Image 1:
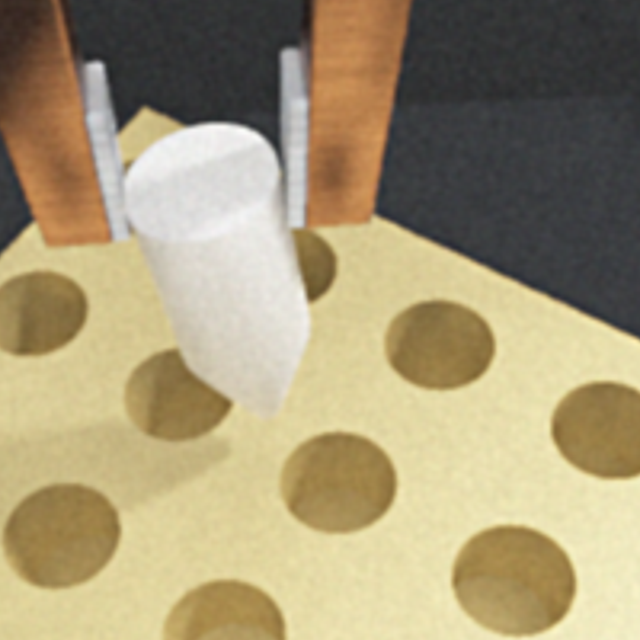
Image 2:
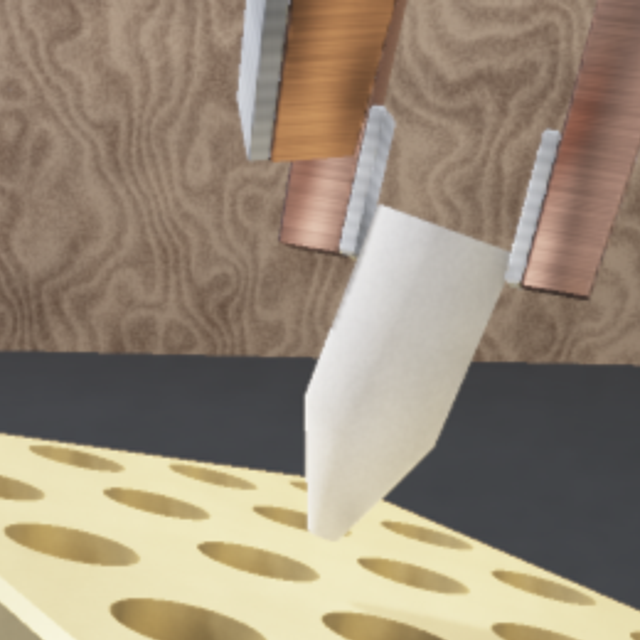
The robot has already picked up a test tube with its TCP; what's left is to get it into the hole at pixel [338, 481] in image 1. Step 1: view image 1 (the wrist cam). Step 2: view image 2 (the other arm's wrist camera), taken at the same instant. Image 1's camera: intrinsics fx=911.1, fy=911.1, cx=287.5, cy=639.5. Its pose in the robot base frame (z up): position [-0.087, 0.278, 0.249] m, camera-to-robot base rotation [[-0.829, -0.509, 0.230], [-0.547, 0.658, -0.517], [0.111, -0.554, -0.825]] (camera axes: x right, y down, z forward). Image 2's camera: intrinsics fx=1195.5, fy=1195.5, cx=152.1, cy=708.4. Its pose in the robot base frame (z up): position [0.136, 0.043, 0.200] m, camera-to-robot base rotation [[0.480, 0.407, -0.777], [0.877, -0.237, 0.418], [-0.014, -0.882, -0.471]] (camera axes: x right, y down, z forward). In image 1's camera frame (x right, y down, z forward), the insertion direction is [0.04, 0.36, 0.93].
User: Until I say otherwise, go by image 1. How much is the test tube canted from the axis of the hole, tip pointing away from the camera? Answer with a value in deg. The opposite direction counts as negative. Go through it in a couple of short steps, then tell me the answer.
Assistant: Tip at (266, 407)
50 mm back along its center line: (201, 188)
If it were straight, that would be at (244, 195)
The difference has a component of 12.0 px away from the camera
At about 5.37 px/mm, that's 12.0 / 5.37 = 2.2 mm
Its rear end leans asin(2.2 / 50) = 3° that way, so its tip points toward the camera
Answer: -3

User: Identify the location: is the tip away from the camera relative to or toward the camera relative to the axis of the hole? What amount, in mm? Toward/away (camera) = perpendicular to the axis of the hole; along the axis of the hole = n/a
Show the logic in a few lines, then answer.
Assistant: Image 1: tip at (266, 407), hole at (338, 481)
Image 2: tip at (323, 534), hole at (258, 561)
Let g be the gap along the axis, d the offset away from image 1's camera, and s the offset to the right in image 1
s ≈ -13.3 mm
In image 1 it looks 13.8 mm out along the axis: 0.51 g + 0.86 d + 0.06 s = 13.8
In image 2 it looks 7.1 mm out along the axis: 0.98 g - 0.2 d + 0.06 s = 7.1
Solving: g = 10.3 mm, d = 10.9 mm
Answer: 10.9 mm away

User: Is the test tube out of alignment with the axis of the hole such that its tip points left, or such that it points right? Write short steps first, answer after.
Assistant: Tip at (266, 407)
50 mm back along its center line: (201, 188)
If it were straight, that would be at (244, 195)
The difference has a component of 43.7 px left
At about 7.09 px/mm, that's 43.7 / 7.09 = 6.2 mm
Its rear end leans asin(6.2 / 50) = 7° that way, so its tip points right
Answer: Right

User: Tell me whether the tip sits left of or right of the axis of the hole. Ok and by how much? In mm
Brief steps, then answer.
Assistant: Tip at (266, 407), hole at (338, 481)
Gap along the axis ≈ 10.2 mm
Pushed straight in, it lands at (269, 437)
Its miss has a component of 66.6 px left
Scale that way ≈ 5.01 px/mm
Offset = 66.6 / 5.01 = 13.3 mm
Answer: 13.3 mm left
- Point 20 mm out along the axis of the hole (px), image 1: (339, 422)
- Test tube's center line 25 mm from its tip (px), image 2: (380, 393)
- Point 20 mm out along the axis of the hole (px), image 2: (286, 454)
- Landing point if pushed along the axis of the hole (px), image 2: (307, 591)

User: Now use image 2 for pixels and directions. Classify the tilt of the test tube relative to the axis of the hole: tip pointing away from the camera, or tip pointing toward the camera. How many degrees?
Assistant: 4 degrees away

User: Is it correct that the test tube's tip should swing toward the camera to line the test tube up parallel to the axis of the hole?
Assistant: Yes
